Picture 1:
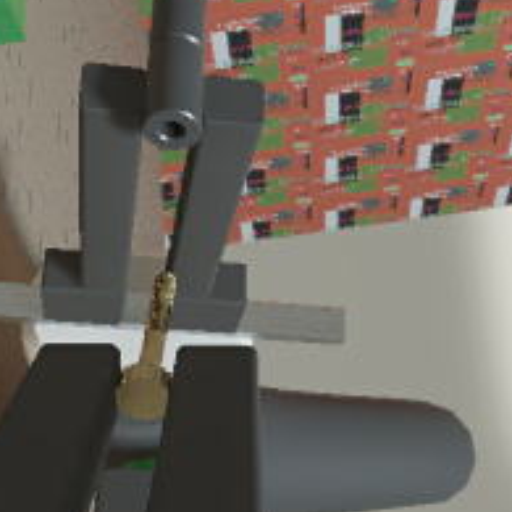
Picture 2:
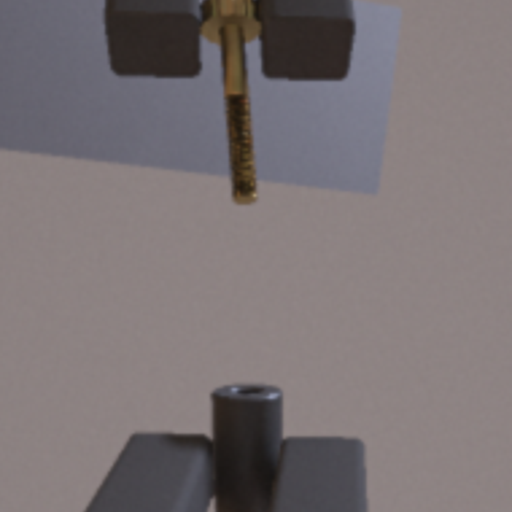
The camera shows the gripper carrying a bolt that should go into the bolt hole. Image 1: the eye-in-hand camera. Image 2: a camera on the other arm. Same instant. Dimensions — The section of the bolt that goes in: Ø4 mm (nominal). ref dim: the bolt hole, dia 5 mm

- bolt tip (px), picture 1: [165, 280]
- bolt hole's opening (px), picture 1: [171, 131]
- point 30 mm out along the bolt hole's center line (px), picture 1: [163, 259]
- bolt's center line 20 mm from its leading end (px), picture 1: [151, 353]
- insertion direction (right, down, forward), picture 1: [0.02, -0.86, 0.51]
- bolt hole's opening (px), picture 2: [247, 390]
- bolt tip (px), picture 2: [245, 200]
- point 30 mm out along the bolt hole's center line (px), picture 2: [243, 202]
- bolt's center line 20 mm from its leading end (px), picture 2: [234, 73]
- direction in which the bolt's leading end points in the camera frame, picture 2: [0.09, 0.99, -0.11]
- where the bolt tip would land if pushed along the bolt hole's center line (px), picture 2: [249, 398]
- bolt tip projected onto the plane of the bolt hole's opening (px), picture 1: [173, 152]
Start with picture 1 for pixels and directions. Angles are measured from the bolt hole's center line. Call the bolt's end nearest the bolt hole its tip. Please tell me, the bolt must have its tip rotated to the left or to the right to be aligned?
To the left.
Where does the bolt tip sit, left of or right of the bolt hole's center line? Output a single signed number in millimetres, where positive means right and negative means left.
0.6
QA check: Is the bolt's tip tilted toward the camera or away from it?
The tip is tilted 19° away from the camera.
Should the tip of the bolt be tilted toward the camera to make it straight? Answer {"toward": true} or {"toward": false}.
{"toward": true}
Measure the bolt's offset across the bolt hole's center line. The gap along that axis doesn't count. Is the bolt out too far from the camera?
Yes
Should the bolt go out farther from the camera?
No
